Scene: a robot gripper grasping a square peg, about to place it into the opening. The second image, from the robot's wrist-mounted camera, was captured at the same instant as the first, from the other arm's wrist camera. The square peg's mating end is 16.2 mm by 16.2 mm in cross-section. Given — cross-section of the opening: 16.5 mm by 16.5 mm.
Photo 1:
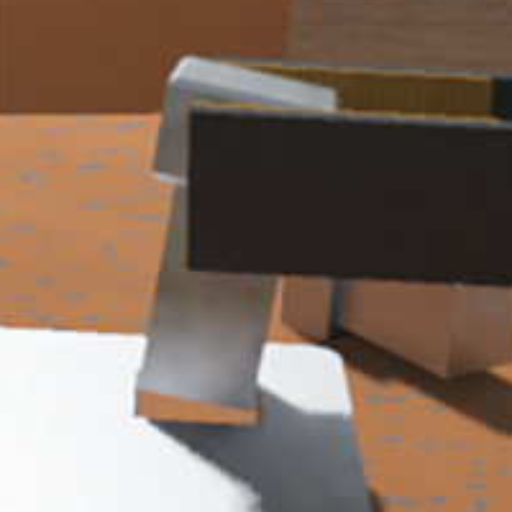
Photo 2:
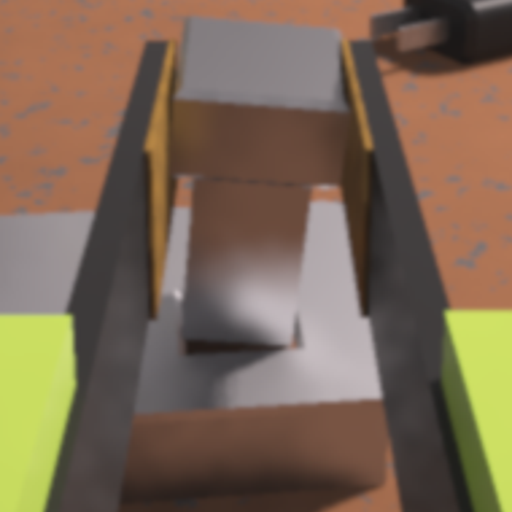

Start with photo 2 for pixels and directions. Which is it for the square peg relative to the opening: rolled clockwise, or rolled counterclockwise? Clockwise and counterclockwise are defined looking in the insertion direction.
Clockwise
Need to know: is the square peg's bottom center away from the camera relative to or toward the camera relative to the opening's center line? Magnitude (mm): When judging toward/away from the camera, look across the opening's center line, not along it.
0.1 mm away
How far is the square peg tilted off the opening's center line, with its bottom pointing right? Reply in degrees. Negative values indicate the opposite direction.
-5
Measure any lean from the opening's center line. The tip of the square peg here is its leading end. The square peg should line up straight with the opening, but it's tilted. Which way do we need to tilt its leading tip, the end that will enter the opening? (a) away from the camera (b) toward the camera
b
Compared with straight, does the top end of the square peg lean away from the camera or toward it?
toward
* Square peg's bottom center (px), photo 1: (198, 383)
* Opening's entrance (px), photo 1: (198, 396)
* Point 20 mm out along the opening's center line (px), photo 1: (205, 261)
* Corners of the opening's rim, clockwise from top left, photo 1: (140, 372), (253, 378), (257, 421), (139, 415)
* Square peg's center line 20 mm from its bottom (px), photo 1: (225, 248)
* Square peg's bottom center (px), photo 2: (237, 305)
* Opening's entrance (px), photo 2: (237, 316)
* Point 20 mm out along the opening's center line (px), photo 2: (237, 198)
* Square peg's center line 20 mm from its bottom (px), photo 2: (248, 196)
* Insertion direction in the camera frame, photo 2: [-0.01, 0.95, 0.33]
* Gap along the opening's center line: 1.9 mm
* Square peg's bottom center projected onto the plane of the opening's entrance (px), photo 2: (237, 316)
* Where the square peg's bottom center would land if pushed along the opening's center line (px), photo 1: (197, 396)
